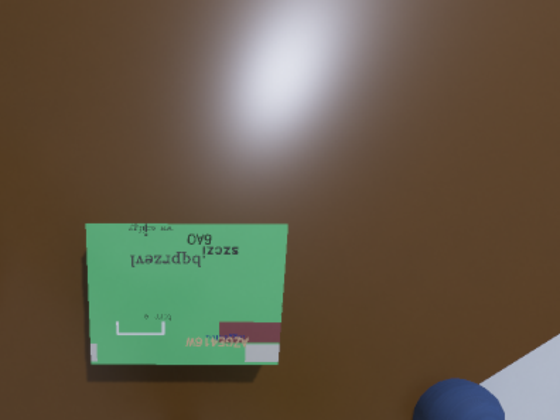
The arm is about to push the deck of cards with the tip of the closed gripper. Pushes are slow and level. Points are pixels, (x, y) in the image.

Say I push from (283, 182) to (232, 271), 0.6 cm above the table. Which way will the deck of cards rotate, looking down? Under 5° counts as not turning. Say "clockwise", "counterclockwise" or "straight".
clockwise
